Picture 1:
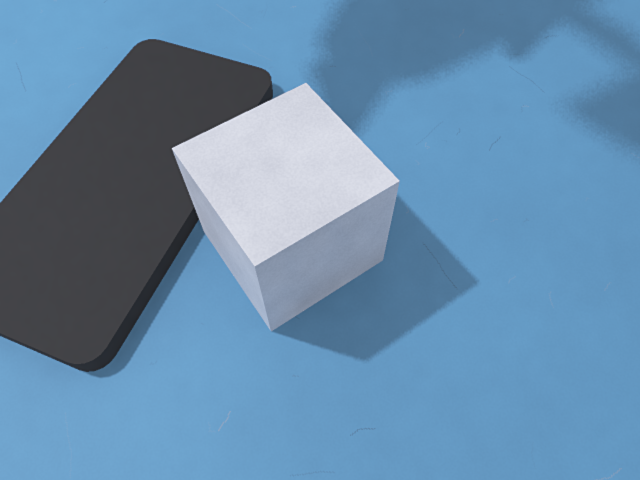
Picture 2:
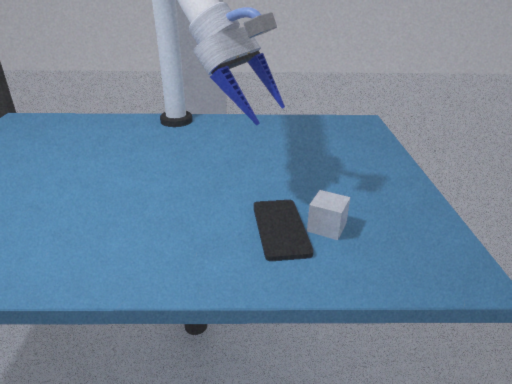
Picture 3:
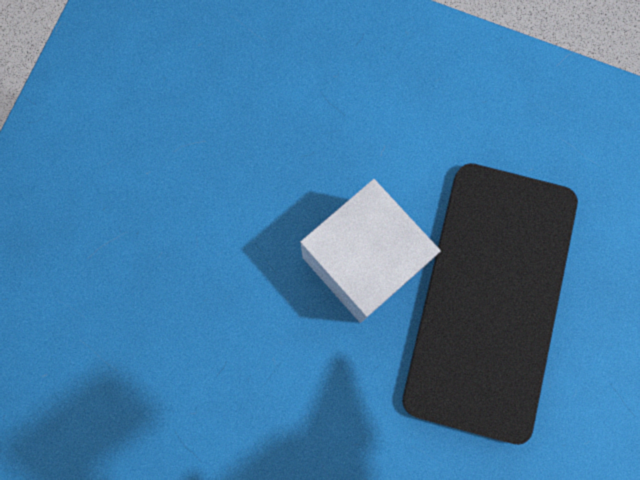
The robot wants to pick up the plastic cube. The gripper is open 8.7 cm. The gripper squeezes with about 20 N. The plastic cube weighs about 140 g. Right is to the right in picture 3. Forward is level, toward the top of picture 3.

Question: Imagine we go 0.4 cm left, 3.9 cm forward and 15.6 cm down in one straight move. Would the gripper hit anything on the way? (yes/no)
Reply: no
